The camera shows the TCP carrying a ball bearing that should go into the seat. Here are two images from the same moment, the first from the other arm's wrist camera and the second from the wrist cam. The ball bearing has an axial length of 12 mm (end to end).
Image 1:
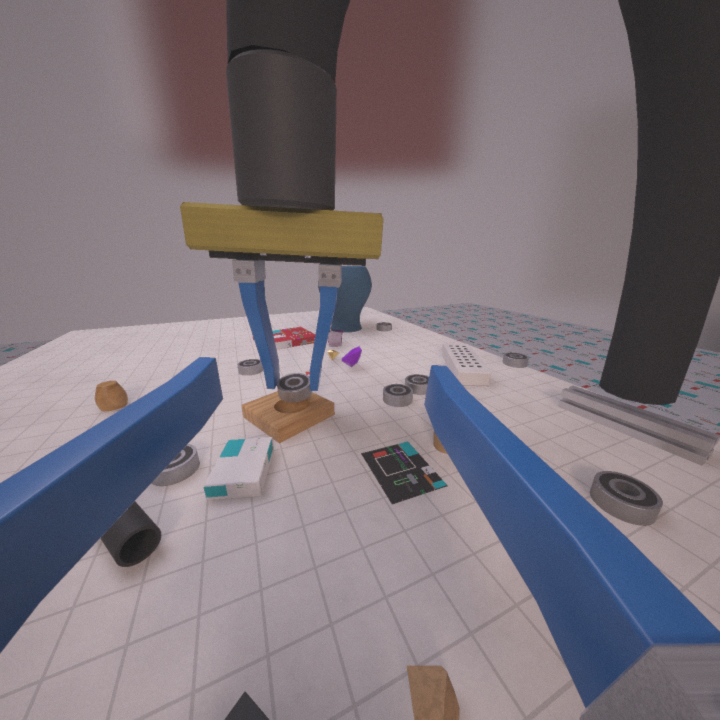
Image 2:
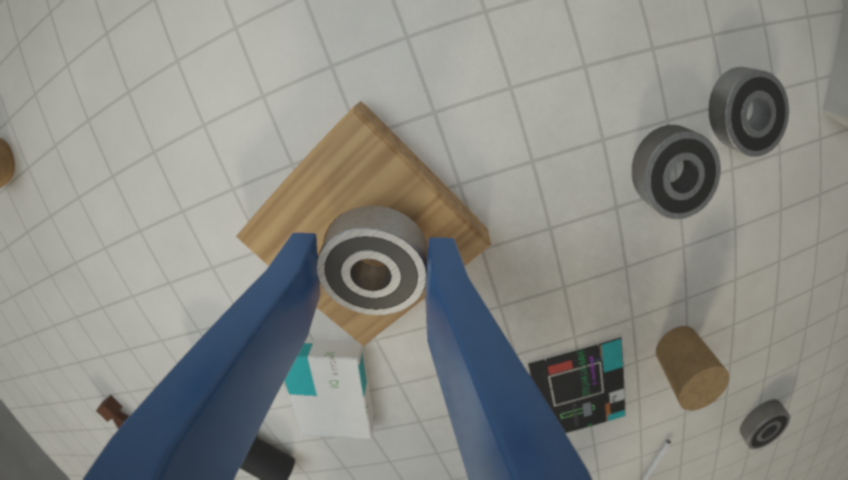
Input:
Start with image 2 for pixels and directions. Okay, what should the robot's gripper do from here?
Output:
Swing the ball bearing's rear end 3° left and 10° towards the camera, pivoting on its leading end. Move the ball bearing 1.4 mm left and 6.7 mm away from the camera. Then slide it straight in.
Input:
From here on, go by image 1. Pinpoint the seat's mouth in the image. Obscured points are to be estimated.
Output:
(291, 404)
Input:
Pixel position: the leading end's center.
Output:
(295, 392)
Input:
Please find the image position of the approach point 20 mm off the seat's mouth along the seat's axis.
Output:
(290, 385)
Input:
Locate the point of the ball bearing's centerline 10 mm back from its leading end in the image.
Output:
(294, 383)
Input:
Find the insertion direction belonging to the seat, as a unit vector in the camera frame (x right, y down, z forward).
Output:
[0.01, 0.94, 0.34]
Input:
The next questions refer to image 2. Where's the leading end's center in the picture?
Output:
(375, 250)
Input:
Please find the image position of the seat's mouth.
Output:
(370, 252)
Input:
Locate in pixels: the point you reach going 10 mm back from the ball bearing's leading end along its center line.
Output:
(371, 270)
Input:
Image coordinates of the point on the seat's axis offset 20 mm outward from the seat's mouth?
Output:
(361, 282)
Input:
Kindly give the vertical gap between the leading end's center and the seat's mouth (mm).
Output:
10.3 mm
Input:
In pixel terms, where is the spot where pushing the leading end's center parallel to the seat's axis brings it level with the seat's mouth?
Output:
(379, 237)
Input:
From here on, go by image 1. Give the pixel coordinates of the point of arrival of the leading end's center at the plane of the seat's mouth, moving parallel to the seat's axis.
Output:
(296, 401)
